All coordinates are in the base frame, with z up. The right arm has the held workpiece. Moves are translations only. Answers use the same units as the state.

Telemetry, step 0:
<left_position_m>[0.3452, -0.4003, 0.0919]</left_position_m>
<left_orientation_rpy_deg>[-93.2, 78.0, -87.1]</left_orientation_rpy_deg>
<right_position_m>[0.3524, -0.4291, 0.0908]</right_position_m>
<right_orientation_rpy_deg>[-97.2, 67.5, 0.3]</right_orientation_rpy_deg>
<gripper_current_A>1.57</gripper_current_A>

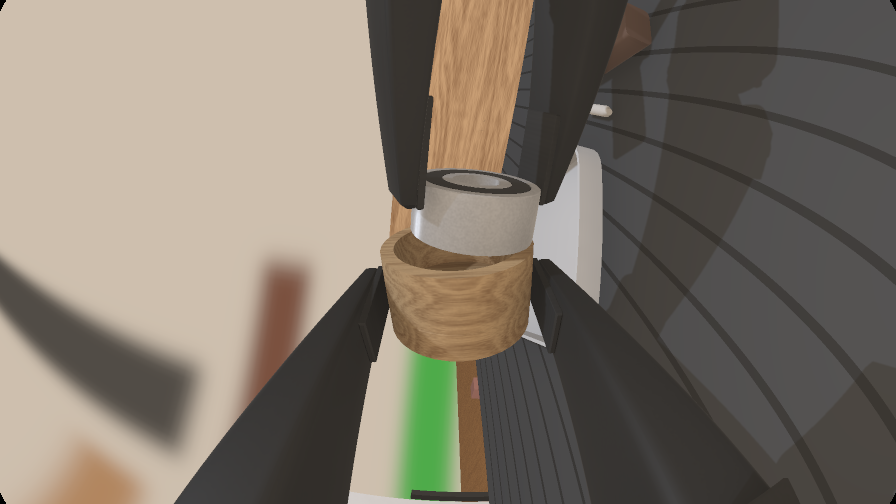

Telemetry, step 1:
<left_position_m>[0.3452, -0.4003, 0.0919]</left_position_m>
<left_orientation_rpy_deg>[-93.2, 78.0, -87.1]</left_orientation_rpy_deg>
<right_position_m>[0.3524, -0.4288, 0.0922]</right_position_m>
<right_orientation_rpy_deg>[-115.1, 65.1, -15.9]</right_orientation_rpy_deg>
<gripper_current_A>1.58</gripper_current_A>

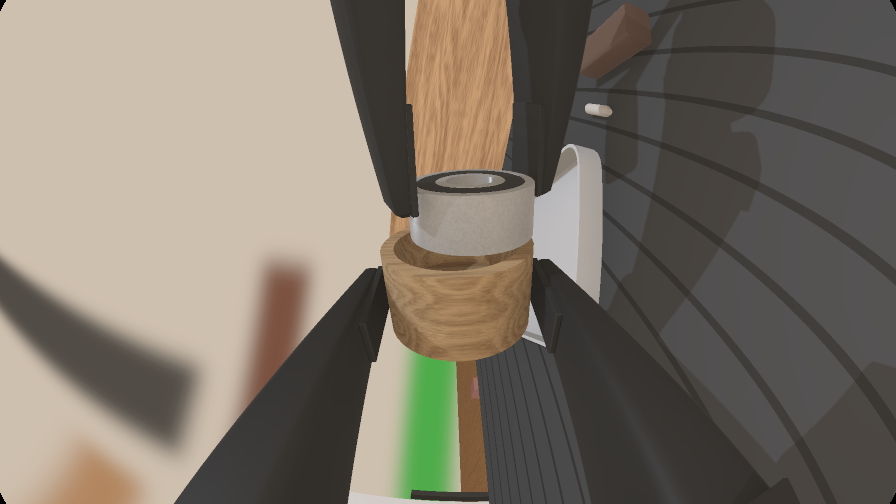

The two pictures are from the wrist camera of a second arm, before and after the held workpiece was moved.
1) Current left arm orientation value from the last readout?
[-93.2, 78.0, -87.1]
